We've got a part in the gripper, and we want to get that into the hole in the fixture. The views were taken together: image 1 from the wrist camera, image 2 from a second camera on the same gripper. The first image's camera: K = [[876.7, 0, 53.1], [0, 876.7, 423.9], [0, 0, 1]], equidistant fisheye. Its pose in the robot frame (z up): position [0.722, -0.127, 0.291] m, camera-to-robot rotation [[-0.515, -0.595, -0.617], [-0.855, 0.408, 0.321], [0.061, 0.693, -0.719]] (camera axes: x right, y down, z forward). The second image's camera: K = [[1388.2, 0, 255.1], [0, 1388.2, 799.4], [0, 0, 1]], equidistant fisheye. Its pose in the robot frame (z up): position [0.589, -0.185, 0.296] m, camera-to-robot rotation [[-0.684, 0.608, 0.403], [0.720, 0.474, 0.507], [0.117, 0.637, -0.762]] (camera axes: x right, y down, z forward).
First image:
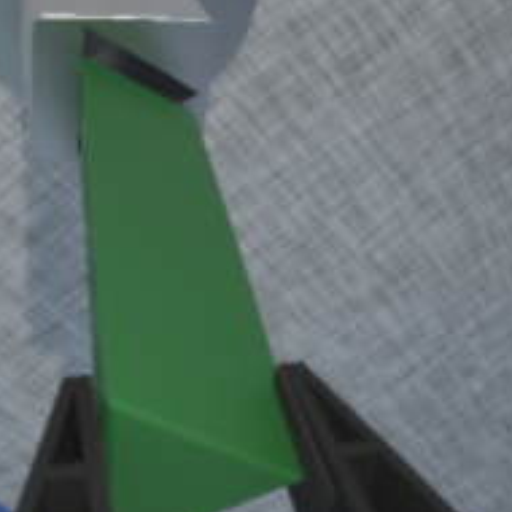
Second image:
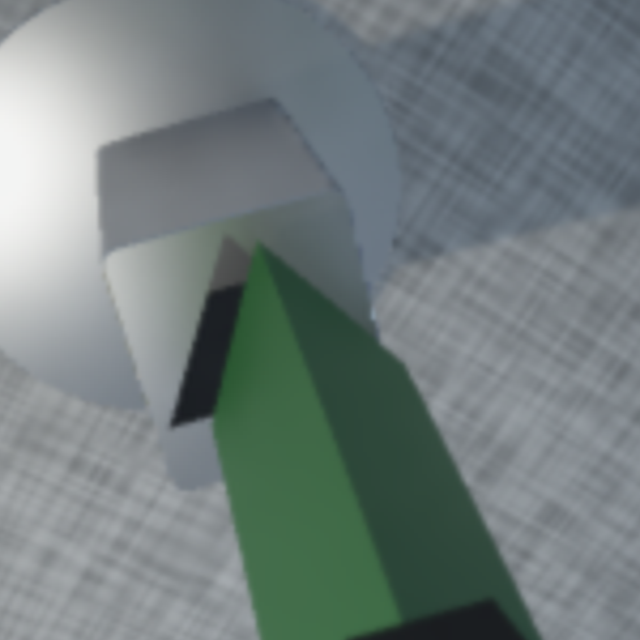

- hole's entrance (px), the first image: [121, 91]
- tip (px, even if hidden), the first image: [117, 112]
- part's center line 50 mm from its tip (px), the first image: [133, 206]
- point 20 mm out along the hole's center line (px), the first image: [132, 122]
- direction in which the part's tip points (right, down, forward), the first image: [0.00, -0.69, 0.72]
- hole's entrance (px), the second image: [256, 346]
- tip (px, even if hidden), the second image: [290, 342]
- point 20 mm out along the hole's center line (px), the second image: [271, 392]
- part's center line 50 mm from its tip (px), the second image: [346, 493]
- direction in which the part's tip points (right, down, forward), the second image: [-0.13, -0.68, 0.72]
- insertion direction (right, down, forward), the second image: [-0.12, -0.64, 0.76]
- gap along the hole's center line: 0.7 mm
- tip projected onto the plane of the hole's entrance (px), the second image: [290, 340]
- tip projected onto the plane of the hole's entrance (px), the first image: [117, 111]
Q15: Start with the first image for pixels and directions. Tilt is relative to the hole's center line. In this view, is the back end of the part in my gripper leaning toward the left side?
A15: Yes
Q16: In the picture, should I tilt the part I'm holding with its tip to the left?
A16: Yes
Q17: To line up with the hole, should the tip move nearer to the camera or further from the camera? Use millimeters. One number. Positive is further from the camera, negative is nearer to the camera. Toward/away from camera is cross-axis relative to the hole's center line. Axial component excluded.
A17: -5.1
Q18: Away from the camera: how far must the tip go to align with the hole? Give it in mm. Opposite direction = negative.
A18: -5.1
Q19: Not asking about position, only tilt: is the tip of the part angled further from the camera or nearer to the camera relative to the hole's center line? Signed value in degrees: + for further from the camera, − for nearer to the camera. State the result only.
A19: 1
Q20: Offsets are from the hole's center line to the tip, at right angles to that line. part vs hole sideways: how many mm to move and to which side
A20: 2.5 mm, right
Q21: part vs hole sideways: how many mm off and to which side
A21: 2.5 mm, left
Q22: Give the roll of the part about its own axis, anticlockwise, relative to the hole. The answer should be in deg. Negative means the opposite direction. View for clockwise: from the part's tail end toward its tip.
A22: 3
